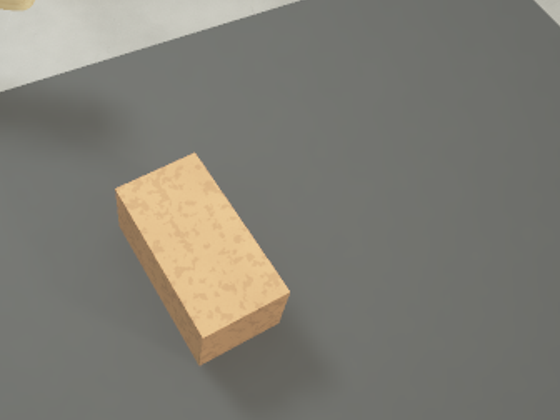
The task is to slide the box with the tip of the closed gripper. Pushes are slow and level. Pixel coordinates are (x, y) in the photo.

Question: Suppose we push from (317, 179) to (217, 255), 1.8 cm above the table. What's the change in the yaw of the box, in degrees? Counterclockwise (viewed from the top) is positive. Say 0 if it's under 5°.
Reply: -12

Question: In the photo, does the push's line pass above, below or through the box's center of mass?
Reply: Below it
